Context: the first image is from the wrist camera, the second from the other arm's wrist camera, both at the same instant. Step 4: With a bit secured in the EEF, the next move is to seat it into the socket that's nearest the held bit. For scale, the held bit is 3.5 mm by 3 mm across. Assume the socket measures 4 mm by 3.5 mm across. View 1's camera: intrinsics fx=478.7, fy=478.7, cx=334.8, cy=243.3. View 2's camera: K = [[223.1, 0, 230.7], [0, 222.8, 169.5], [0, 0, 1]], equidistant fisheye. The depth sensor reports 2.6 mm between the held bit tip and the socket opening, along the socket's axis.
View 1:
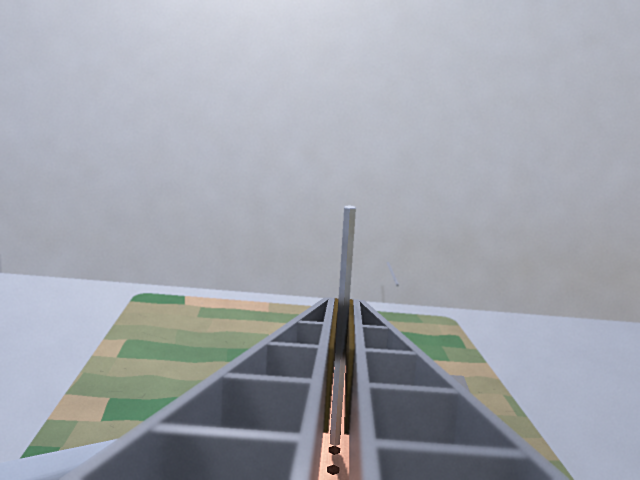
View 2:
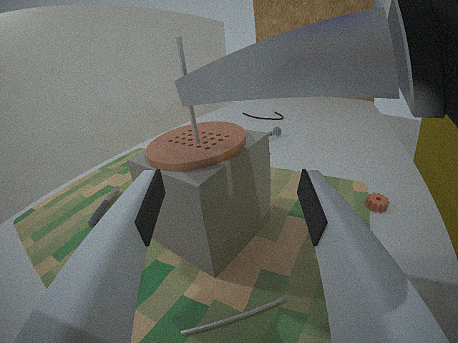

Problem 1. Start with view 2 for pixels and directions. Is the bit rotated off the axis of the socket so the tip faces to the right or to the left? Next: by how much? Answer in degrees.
0°
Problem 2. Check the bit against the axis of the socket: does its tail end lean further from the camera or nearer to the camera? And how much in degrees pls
0°
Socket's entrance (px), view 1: (334, 450)
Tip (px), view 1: (334, 442)
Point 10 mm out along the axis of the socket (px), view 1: (336, 421)
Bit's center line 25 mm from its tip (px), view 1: (339, 368)
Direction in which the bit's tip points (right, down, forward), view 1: [-0.05, 0.95, 0.30]
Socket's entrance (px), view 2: (198, 146)
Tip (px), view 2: (197, 143)
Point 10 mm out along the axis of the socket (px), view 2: (195, 133)
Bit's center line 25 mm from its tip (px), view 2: (190, 108)
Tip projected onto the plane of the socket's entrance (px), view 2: (198, 146)
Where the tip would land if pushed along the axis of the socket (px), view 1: (334, 450)
